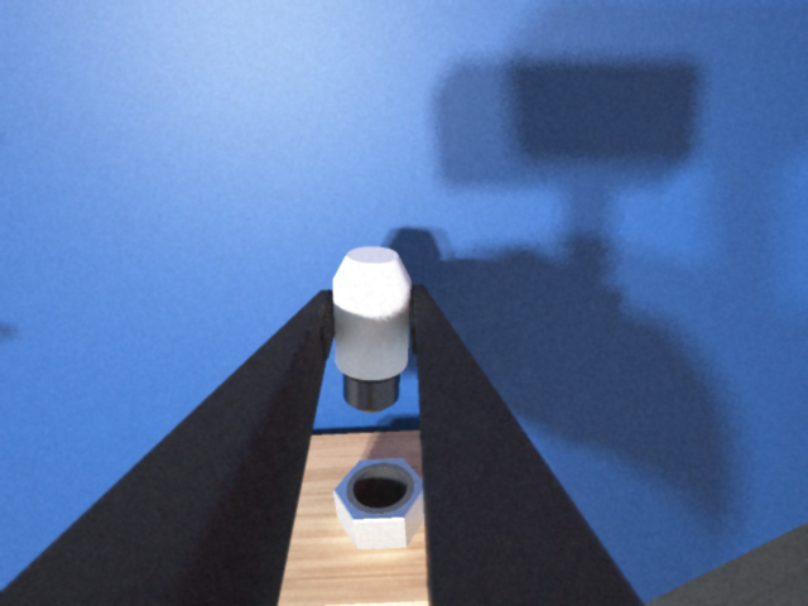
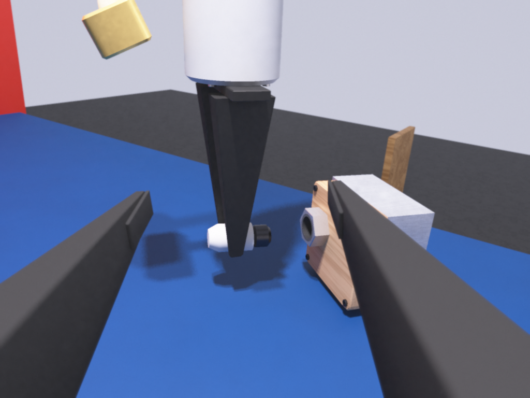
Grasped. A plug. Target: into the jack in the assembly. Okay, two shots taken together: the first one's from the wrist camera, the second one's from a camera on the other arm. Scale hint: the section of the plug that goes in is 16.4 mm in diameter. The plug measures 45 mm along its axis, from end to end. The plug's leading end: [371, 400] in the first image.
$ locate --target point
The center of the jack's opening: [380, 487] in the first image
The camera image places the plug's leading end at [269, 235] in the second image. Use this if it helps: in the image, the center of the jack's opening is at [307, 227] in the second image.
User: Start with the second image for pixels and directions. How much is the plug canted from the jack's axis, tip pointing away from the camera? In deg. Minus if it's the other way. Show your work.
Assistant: If it were straight, the plug would be seen about 71° from end-on
It's seen about 76° from end-on
Its tail end leans 76 - 71 = 5° away from the camera, so its tip points towards the camera
=> -5
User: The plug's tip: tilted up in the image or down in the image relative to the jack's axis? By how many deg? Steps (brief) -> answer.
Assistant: Tip at [269, 235]
30 mm back along its center line: [229, 237]
If it were straight, that would be at [230, 239]
The difference has a component of 1.7 px up in the image
At about 1.38 px/mm, that's 1.7 / 1.38 = 1.2 mm
Its tail end leans asin(1.2 / 30) = 2° that way, so its tip points down in the image
=> down, 2 degrees
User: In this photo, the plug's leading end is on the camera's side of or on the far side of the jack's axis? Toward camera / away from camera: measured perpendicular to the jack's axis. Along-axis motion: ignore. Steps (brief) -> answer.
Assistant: The second image: tip at [269, 235], jack at [307, 227]
The first image: tip at [371, 400], jack at [380, 487]
Let g be the gap along the axis, d the offset away from the second image's camera, and s the offset downward in the second image
s ≈ 3.3 mm
In the second image it looks 28.3 mm out along the axis: 0.92 g + 0.4 d = 28.3
In the first image it looks 0.0 mm across the axis (right is positive): 0.93 d - 0.37 s = 0.0
Solving: g = 30.2 mm, d = 1.3 mm
=> far side
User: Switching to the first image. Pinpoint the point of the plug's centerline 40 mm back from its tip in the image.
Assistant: [372, 274]
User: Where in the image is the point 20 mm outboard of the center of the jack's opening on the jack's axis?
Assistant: [375, 436]
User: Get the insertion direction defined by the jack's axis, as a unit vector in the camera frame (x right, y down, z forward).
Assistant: [0.06, 0.90, 0.43]
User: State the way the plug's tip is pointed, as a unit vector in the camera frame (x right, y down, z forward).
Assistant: [-0.03, 0.90, 0.43]
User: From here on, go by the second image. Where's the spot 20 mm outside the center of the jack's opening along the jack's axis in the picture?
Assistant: [282, 229]
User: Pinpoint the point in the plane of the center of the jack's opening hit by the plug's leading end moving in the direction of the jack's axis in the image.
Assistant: [306, 231]
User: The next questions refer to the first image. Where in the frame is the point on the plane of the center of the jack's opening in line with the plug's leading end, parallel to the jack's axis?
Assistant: [379, 478]
